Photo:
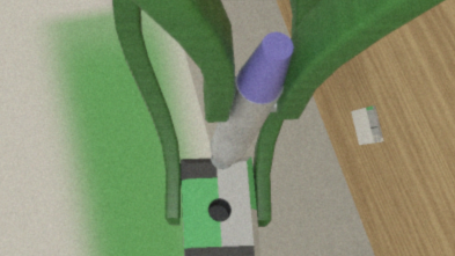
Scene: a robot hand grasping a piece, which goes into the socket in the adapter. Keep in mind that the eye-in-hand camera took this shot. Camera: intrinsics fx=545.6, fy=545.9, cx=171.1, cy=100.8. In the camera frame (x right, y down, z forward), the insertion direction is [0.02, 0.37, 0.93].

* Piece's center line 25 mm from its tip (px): (235, 131)
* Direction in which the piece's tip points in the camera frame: [-0.05, 0.38, 0.92]
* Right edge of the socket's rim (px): (230, 209)
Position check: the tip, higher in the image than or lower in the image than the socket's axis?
Higher
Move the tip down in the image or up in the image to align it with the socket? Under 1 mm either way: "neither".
Down
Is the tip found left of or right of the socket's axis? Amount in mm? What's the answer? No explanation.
0.6 mm left
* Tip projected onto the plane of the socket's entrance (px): (217, 178)
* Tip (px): (222, 158)
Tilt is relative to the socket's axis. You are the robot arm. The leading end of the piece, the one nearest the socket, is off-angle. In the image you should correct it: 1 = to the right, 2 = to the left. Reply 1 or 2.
1
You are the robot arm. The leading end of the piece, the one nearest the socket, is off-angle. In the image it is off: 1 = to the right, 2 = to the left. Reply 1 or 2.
2
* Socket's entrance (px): (219, 209)
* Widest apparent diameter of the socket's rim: 23 px
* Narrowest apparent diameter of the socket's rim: 22 px
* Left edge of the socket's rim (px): (208, 210)
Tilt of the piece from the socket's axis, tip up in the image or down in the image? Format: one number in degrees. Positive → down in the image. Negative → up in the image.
0
